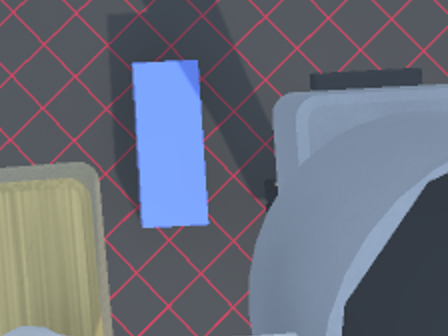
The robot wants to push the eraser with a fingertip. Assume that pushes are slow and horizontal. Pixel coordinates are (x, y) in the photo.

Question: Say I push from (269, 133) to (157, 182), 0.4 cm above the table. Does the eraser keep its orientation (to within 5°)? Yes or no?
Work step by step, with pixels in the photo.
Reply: In the photo, it goes mostly left.
The center of mass is at (168, 141).
The push's line passes below the center of mass.
Pushing left, below the center of mass, turns it clockwise.
Answer: No
